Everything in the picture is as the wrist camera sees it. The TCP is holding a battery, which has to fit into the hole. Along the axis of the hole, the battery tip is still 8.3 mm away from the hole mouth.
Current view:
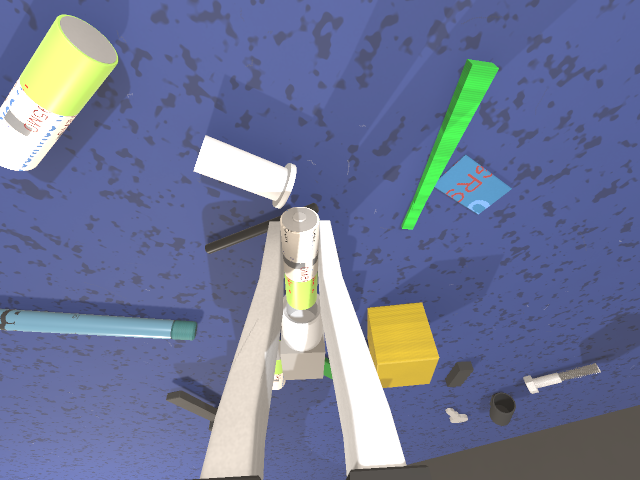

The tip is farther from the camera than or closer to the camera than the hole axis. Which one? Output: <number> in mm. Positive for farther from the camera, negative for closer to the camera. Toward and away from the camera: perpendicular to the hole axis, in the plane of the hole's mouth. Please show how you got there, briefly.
Tip at [301, 297], hole at [302, 306]
Gap along the axis ≈ 8.3 mm
Pushed straight in, it lands at [301, 306]
Its miss has a component of 0.3 px closer to the camera
Scale that way ≈ 1.76 px/mm
Offset = 0.3 / 1.76 = 0.2 mm
=> -0.2

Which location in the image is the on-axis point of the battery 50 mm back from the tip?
[299, 218]

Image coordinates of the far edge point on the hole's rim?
[301, 293]

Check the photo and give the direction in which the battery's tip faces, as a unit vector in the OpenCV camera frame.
[-0.03, 0.69, 0.73]

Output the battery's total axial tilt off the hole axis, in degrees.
0°
